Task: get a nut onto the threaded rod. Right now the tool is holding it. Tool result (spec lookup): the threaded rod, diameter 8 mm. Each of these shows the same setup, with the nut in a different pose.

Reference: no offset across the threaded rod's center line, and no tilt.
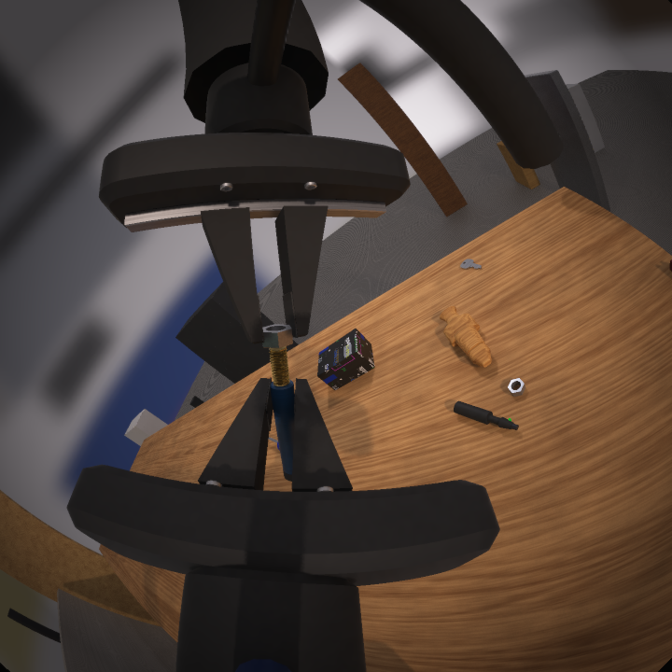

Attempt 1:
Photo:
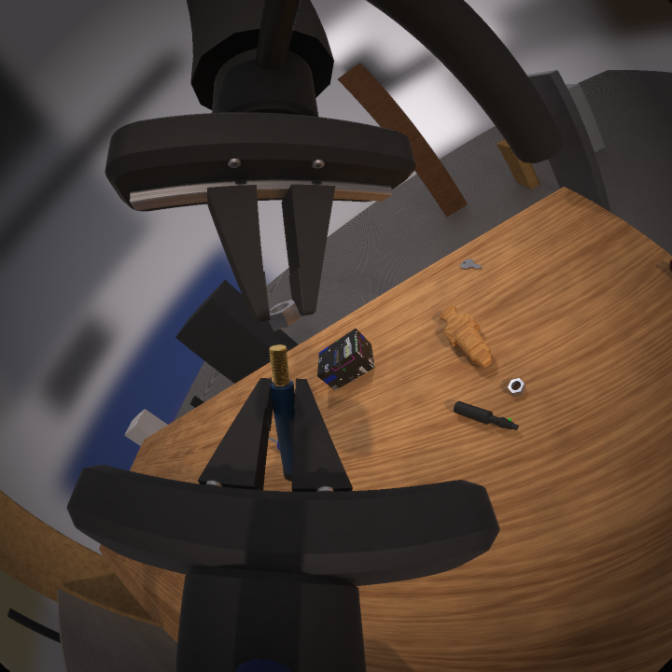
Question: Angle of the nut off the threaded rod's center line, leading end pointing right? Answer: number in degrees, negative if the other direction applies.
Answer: 21
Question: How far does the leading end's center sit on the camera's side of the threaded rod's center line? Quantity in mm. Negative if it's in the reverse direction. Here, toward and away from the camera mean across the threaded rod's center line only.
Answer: 1.1
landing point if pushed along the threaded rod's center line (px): x=288, y=347

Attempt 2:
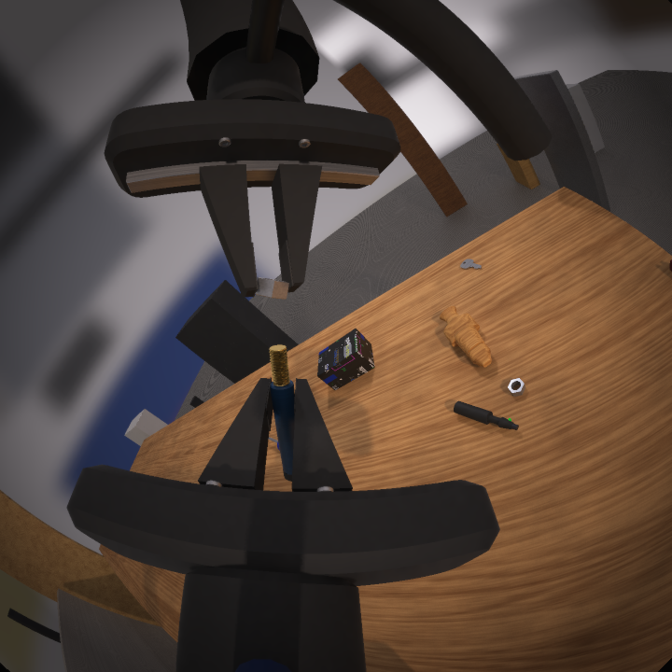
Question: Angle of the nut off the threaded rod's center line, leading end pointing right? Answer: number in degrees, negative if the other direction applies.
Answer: -14
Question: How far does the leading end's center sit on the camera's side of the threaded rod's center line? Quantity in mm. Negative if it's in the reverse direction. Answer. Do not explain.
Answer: 1.1
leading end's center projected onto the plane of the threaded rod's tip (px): x=275, y=348

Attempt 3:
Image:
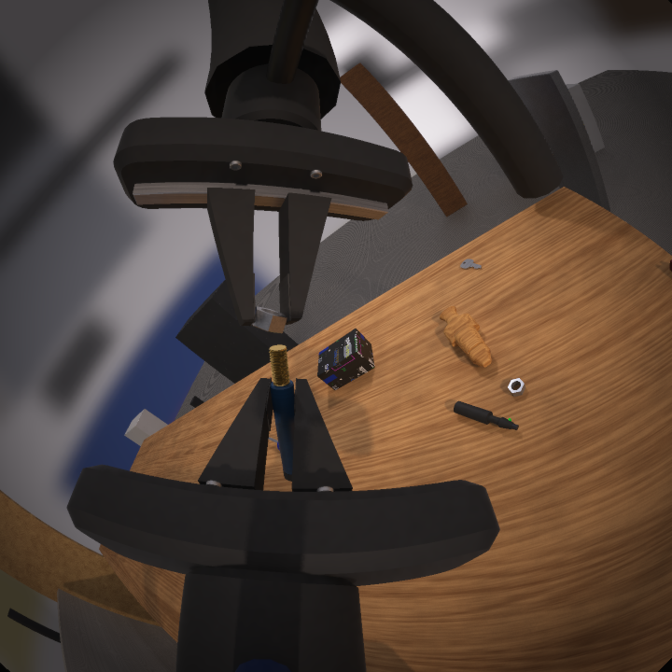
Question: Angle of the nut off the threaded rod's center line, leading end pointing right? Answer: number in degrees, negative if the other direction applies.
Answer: -22
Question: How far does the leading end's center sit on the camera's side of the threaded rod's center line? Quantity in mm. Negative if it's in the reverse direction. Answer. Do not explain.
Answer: 3.7
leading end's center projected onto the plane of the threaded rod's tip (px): x=269, y=351

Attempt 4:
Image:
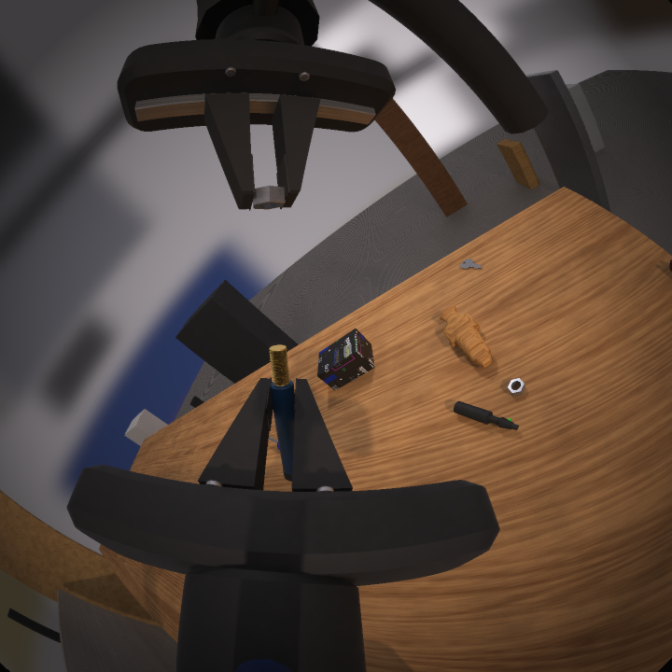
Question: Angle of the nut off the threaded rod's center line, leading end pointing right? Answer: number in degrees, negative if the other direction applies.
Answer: 1
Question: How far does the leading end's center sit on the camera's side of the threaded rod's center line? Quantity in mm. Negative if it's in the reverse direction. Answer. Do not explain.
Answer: -1.6
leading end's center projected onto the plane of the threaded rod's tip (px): x=278, y=346

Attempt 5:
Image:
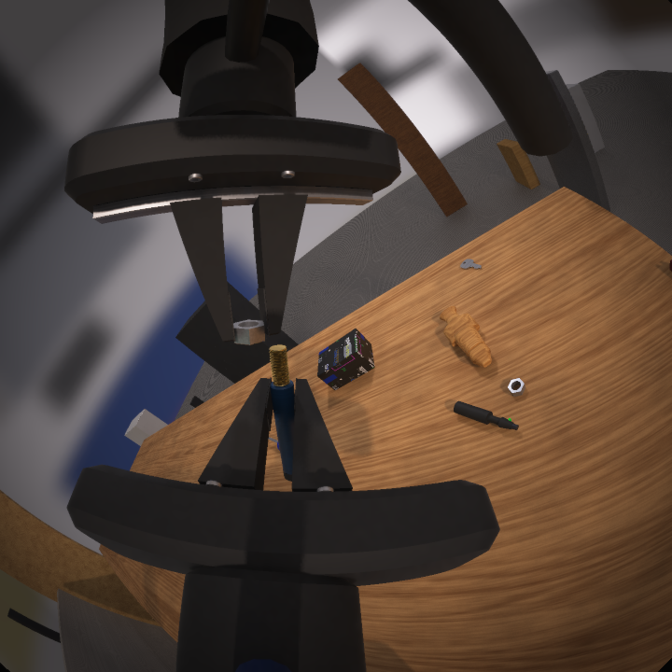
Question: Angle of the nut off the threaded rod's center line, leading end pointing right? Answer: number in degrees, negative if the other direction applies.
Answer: -2
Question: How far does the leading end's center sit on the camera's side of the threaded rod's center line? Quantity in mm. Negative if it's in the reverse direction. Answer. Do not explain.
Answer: 1.8
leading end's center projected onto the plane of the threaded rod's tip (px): x=251, y=351

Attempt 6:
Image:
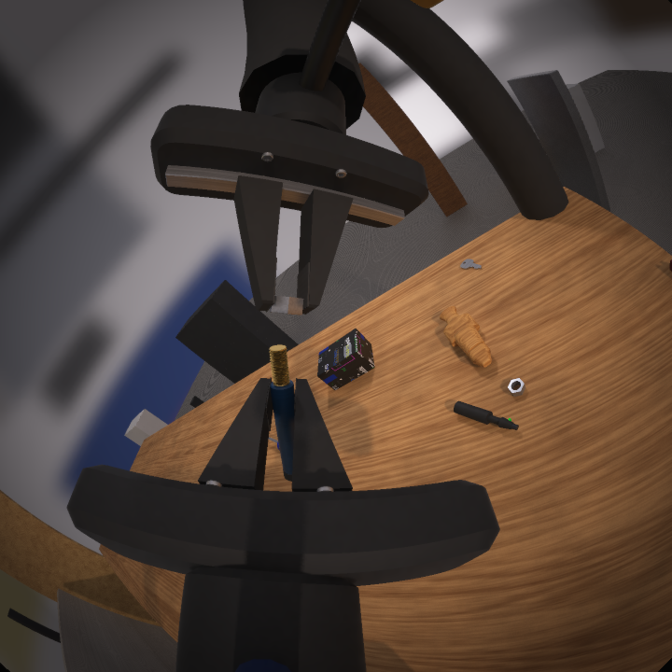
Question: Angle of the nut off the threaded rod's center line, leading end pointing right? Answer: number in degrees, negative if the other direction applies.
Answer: -10
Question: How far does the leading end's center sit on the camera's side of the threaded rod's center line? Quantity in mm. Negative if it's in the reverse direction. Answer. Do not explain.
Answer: 1.6
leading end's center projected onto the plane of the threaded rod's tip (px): x=288, y=347

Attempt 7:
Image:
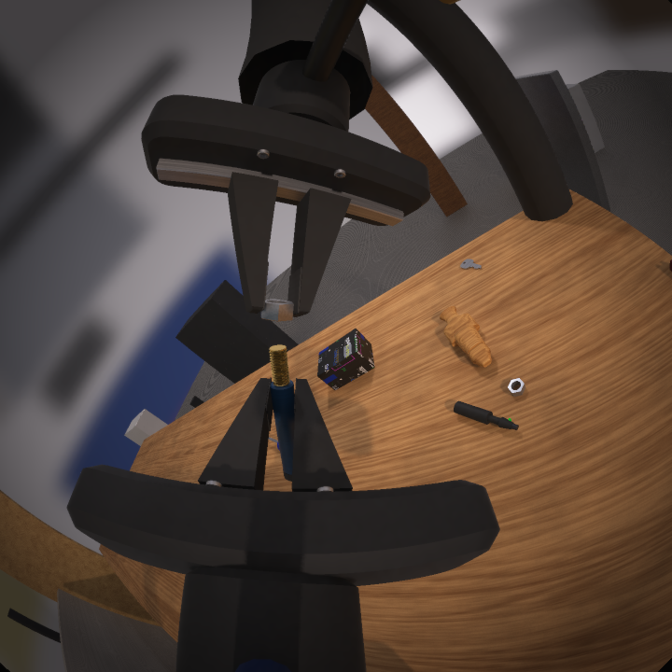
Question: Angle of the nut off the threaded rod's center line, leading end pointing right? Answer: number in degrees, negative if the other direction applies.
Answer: -9
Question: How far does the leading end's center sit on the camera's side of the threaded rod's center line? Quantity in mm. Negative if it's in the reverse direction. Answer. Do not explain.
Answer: 2.1
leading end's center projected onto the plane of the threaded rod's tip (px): x=278, y=348
